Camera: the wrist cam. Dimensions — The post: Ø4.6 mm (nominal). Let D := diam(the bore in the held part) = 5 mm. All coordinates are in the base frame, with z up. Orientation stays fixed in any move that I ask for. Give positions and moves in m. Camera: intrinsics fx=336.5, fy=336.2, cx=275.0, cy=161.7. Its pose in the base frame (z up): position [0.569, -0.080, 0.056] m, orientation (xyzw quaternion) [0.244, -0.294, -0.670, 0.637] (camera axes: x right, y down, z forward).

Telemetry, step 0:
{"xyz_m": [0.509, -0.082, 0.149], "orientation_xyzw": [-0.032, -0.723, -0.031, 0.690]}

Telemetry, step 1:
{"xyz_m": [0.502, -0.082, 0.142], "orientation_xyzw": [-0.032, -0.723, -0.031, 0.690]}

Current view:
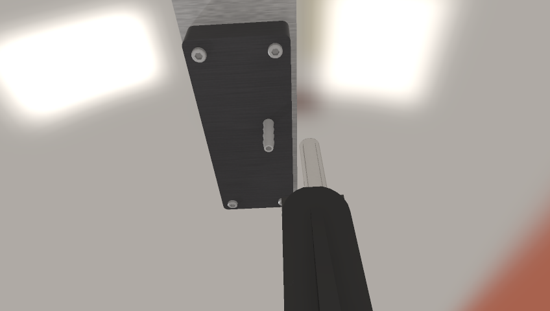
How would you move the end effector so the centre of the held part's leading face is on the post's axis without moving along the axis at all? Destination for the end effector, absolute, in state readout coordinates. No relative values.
[0.503, -0.066, 0.143]
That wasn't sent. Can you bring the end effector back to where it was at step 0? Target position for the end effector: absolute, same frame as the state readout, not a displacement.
[0.509, -0.082, 0.149]
